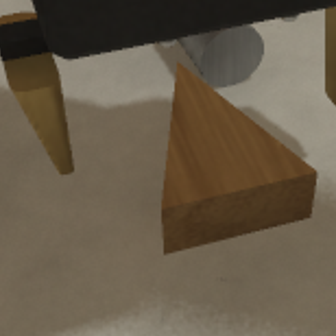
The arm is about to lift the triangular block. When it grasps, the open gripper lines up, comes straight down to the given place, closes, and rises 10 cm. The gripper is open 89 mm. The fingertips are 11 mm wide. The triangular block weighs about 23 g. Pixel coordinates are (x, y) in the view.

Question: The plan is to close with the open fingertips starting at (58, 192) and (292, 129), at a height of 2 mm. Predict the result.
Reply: It's held firmly, and lifts cleanly.
